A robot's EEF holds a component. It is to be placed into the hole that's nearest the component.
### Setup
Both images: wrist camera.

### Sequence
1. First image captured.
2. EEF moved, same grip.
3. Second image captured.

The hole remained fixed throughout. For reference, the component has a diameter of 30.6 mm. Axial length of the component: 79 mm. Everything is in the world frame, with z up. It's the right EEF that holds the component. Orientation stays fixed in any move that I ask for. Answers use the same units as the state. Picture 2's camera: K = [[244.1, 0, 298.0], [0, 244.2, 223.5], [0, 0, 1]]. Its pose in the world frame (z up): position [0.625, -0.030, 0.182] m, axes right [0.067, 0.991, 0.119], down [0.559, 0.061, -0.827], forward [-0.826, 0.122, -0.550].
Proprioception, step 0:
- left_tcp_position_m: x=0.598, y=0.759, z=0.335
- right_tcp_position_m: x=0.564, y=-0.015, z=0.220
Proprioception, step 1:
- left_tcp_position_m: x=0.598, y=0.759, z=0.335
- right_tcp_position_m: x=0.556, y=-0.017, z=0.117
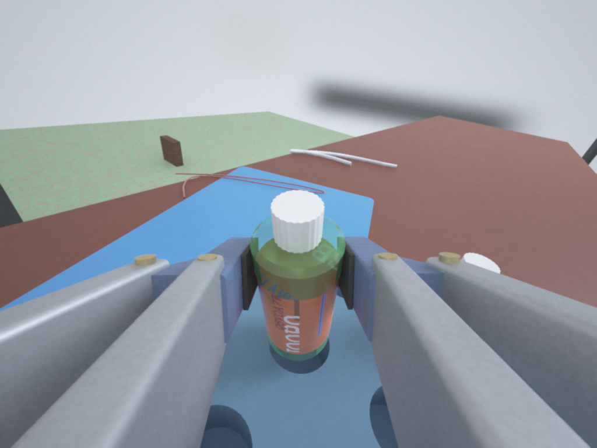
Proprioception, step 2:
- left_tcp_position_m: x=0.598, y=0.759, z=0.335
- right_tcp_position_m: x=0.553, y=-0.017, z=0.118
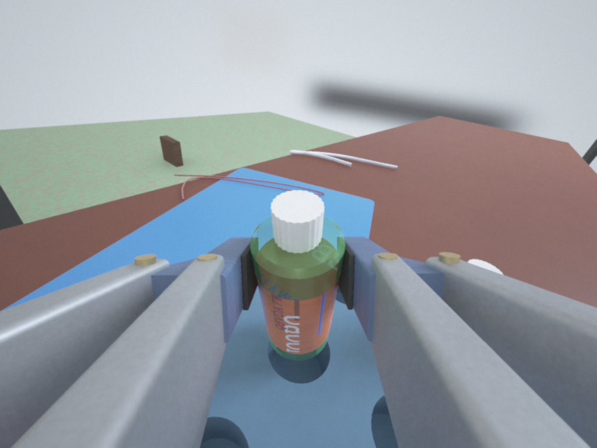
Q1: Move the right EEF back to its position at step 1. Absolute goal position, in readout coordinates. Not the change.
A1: x=0.556, y=-0.017, z=0.117
